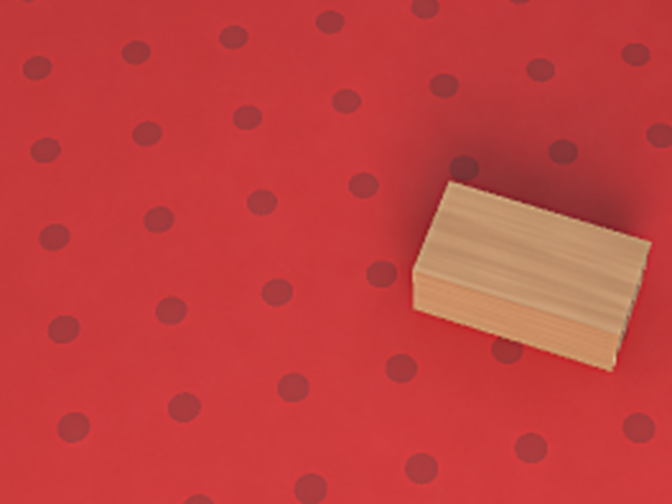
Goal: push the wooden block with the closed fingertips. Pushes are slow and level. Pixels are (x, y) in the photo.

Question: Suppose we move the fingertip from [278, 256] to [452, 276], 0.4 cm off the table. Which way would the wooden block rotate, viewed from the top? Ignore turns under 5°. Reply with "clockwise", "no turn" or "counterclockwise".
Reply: no turn
